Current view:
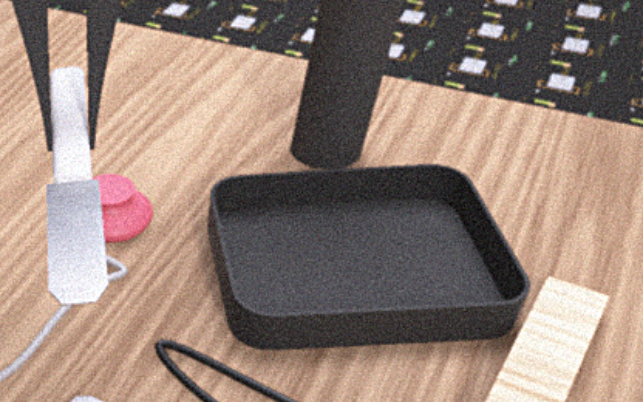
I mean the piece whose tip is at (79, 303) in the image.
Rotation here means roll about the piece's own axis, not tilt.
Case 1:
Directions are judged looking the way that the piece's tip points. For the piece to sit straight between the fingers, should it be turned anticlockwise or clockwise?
anticlockwise
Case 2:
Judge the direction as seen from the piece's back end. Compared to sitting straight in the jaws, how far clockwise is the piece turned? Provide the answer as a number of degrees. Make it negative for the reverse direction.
4.6
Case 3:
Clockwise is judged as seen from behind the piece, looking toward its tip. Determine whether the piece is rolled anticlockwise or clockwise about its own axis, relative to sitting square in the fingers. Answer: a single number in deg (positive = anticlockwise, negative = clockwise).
-4.6
